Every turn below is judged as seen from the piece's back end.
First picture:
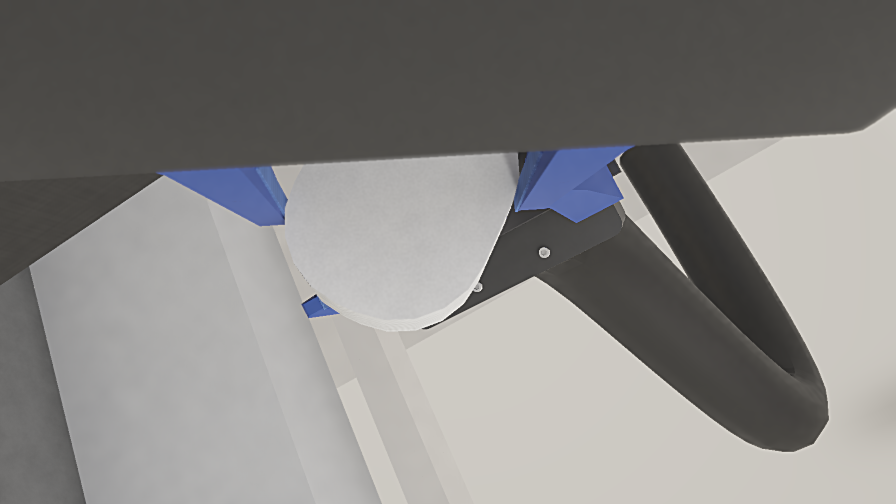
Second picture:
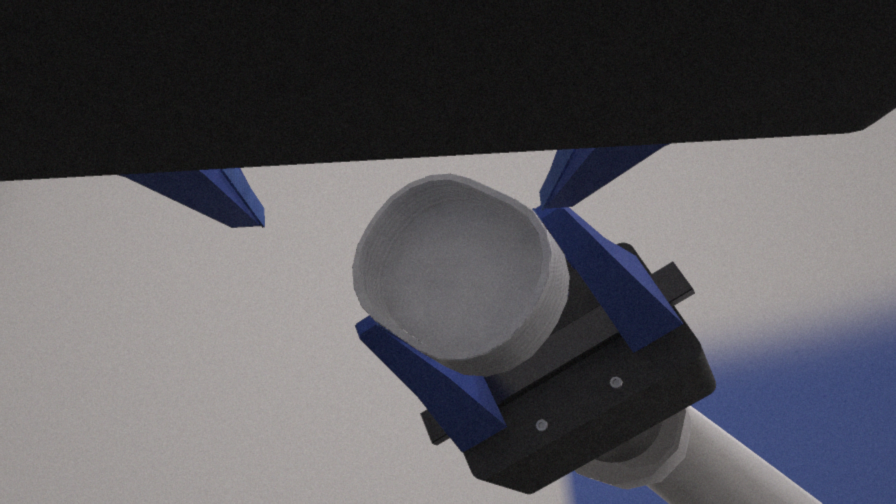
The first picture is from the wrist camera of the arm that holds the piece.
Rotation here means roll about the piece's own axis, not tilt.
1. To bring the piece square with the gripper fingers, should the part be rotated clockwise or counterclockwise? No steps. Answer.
Counterclockwise

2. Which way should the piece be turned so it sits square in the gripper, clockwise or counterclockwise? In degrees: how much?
Counterclockwise, 28.7°
